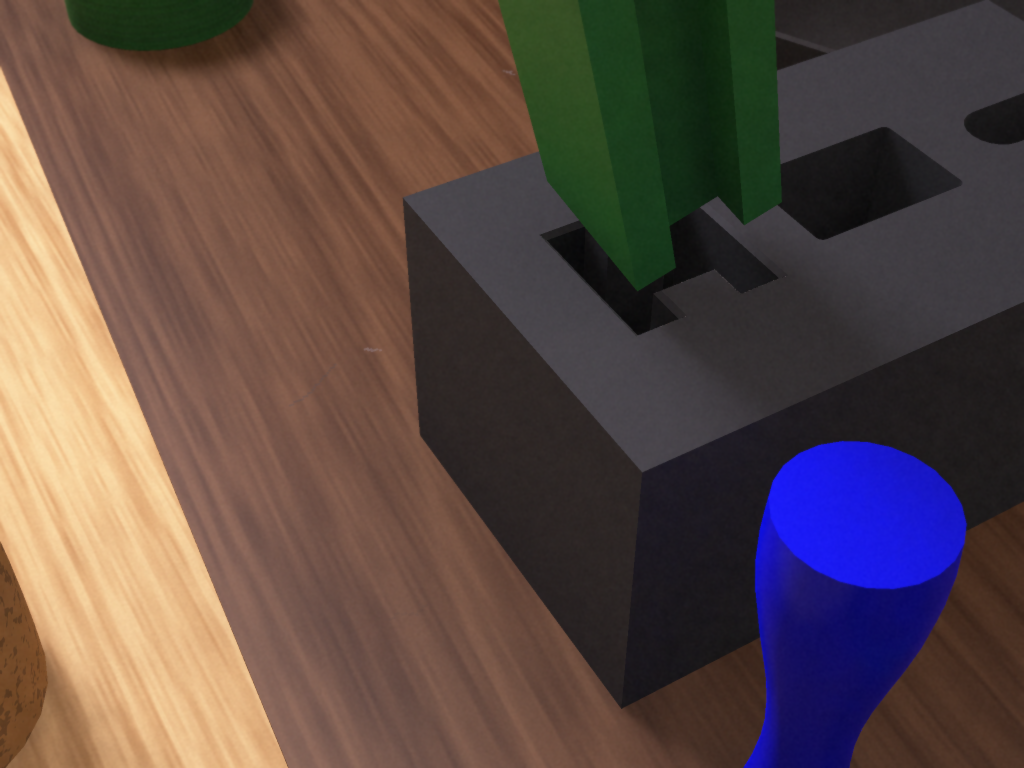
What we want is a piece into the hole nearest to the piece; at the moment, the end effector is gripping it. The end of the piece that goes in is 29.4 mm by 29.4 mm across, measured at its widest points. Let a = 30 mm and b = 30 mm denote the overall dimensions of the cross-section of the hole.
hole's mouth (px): (661, 254)
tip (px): (661, 191)
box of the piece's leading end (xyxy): [556, 103, 771, 285]
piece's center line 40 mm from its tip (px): (636, 30)
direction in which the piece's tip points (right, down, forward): [0.19, 0.48, 0.86]
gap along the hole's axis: 12.8 mm
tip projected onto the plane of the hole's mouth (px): (656, 249)
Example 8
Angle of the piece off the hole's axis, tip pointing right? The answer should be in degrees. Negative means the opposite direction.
8
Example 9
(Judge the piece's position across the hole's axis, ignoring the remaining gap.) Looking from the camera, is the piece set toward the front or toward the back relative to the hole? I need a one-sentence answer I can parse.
It is set toward the back.
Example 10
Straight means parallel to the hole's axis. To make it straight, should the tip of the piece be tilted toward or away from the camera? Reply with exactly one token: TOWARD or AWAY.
TOWARD
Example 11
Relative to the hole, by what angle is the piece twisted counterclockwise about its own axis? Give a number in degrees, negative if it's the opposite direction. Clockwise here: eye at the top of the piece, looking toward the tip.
-1
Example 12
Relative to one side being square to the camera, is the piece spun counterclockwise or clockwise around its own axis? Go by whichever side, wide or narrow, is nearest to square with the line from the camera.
counterclockwise
